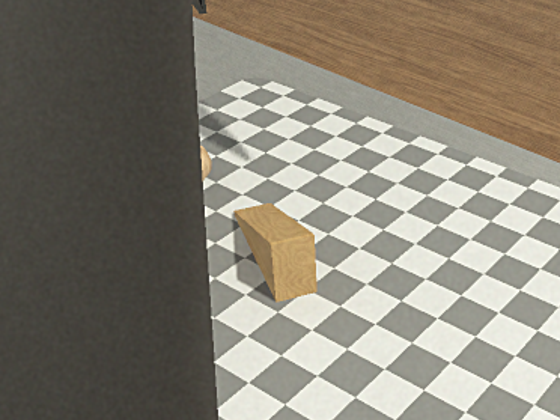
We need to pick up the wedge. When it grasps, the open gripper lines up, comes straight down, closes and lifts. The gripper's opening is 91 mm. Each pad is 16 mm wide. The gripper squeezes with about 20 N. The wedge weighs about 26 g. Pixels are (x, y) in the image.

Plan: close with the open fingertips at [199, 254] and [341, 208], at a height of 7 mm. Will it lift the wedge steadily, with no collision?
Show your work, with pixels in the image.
Way in: clear.
The fingers overlap it by 14 mm from their tips.
Width at the pads: 26 mm
Once gripped, the pads press on it head-on.
Weight: about 26 g
Center of mass: [278, 245], 22 mm horizontally from the middle of where it's gripped
The pads can hold that.
Answer: Yes
